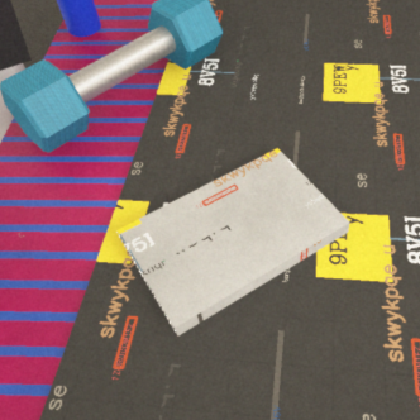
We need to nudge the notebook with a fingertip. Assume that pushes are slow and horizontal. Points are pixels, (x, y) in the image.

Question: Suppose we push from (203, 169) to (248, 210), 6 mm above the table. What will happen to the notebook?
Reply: It slides, and turns clockwise by about 15° (seen from above).
